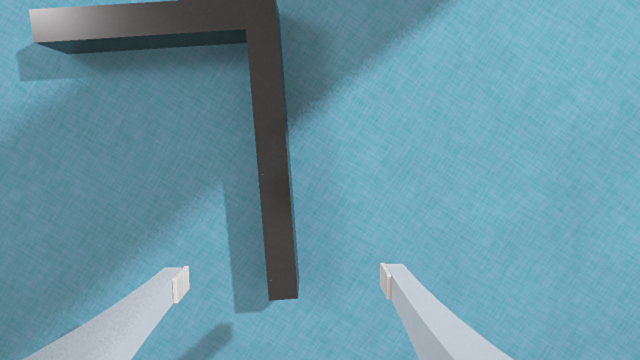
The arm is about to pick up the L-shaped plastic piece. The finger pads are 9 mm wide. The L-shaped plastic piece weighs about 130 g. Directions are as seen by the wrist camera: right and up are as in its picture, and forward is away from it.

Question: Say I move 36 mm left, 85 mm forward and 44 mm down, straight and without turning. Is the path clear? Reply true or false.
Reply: true

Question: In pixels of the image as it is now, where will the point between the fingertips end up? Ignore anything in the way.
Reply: (236, 315)

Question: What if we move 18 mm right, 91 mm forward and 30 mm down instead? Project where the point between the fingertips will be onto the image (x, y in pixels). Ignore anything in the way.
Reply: (327, 289)

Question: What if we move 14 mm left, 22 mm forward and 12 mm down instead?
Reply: (257, 291)
